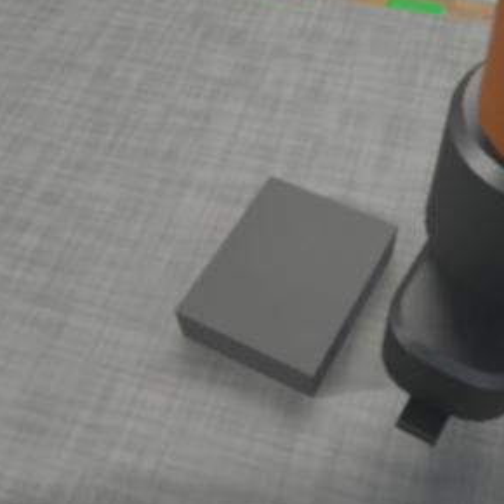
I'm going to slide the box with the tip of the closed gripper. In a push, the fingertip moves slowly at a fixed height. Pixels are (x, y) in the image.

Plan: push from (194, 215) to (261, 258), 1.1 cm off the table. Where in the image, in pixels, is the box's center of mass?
(290, 281)

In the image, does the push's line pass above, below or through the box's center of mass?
Through it

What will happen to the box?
It slides along with almost no turn.
